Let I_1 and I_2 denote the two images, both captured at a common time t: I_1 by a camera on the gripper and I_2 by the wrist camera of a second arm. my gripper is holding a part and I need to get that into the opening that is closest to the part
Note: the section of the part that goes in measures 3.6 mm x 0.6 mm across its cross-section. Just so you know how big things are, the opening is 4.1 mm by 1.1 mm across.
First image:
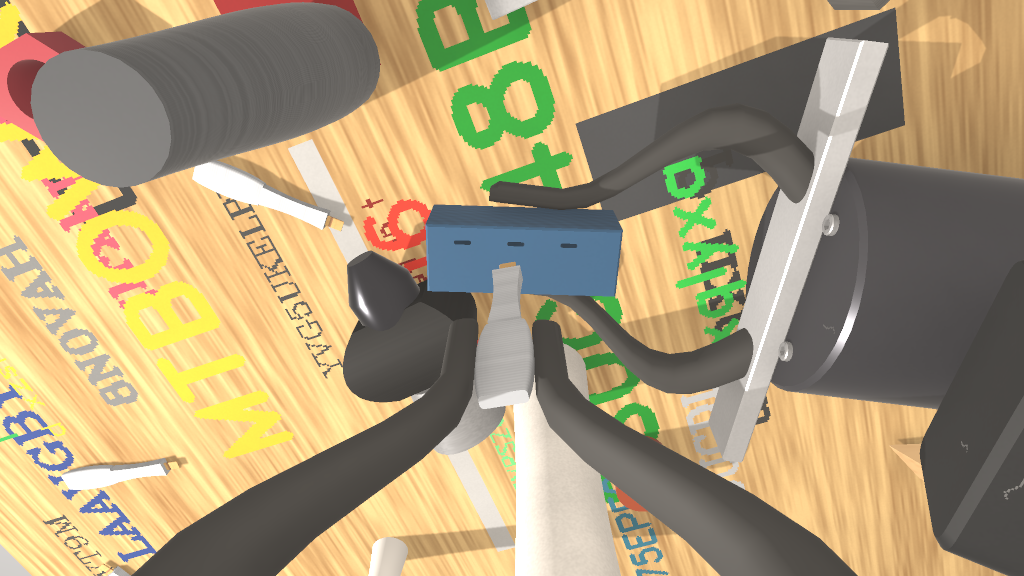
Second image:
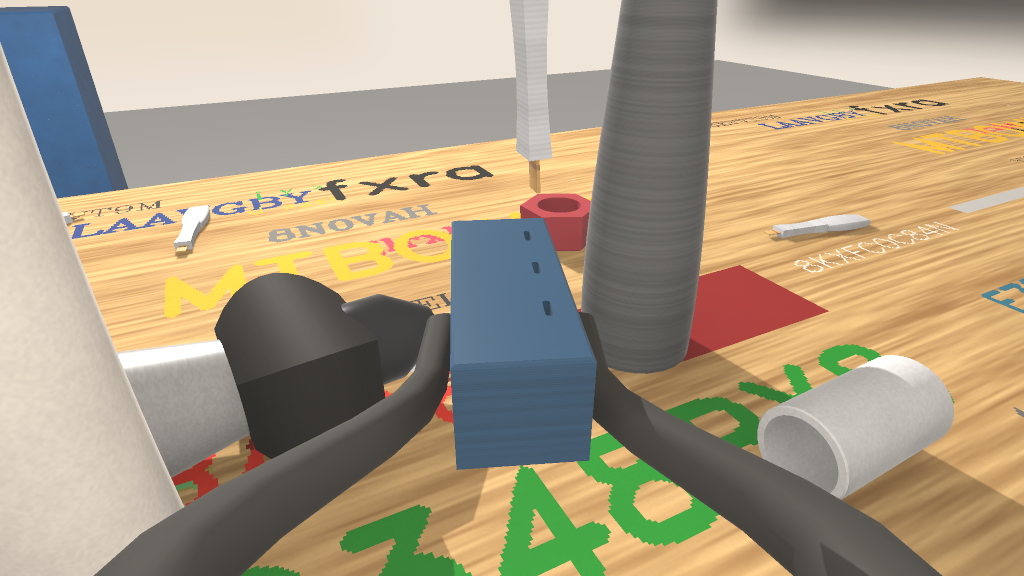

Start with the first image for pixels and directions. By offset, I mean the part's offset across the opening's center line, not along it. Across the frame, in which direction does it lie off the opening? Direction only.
left
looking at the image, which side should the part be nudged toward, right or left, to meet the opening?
right
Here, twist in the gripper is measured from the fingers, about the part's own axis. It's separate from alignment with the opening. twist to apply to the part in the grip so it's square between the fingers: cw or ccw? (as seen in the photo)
cw
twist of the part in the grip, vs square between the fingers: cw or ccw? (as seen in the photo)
ccw
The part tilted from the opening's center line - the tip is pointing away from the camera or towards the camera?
towards
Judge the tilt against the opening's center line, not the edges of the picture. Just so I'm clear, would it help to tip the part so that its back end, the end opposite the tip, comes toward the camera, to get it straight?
Yes
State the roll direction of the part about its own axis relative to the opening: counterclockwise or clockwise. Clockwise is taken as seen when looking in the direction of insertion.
counterclockwise
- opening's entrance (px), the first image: (515, 244)
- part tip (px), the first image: (507, 263)
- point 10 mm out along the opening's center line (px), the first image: (515, 260)
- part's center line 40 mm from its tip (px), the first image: (504, 373)
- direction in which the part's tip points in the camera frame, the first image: [0.00, -0.46, 0.89]
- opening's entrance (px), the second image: (536, 267)
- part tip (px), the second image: (535, 189)
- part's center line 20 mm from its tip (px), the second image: (530, 43)
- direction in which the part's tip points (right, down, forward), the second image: [0.05, 0.88, 0.47]
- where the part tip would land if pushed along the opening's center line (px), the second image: (534, 262)
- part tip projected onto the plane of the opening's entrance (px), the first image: (508, 244)
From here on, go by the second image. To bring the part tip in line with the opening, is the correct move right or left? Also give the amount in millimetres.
0 mm
